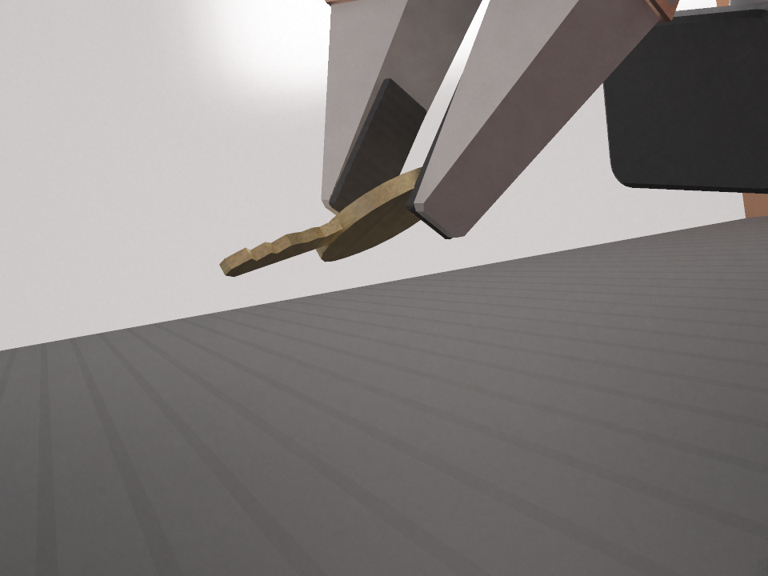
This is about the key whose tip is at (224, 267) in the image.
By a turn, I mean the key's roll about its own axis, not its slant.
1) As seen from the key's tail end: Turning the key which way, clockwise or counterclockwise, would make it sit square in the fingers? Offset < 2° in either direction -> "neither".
Counterclockwise
